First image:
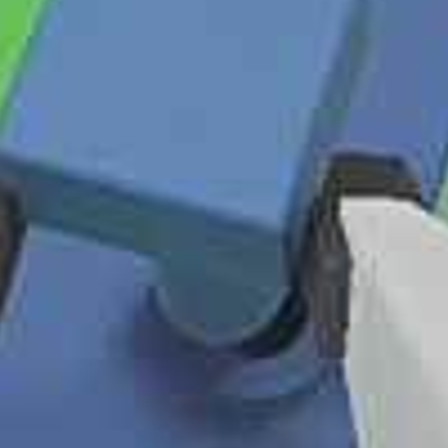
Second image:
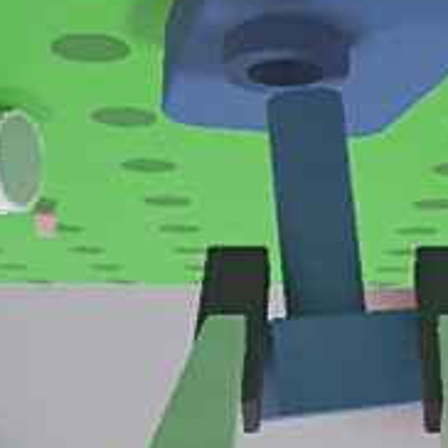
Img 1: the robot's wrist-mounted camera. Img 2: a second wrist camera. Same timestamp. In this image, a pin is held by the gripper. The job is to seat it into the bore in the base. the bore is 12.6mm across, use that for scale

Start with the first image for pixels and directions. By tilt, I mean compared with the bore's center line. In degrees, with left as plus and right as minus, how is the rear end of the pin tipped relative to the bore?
+6.2°
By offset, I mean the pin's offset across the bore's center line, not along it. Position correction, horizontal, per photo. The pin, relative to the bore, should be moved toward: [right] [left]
Right
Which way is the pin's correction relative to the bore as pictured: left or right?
Right
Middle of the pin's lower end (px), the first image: (220, 284)
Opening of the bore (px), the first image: (249, 300)
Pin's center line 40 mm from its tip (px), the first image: (188, 106)
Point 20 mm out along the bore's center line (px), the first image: (262, 229)
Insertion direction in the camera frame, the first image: [0.00, 0.47, 0.88]
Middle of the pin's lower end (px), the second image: (303, 100)
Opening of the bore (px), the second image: (285, 73)
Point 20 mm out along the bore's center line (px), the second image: (283, 195)
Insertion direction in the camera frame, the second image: [0.00, -0.99, 0.13]
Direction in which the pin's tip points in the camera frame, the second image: [-0.11, -0.99, 0.12]
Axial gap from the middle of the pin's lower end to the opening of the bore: 4.5 mm
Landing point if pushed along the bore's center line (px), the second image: (304, 73)
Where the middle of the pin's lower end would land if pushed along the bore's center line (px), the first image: (218, 299)
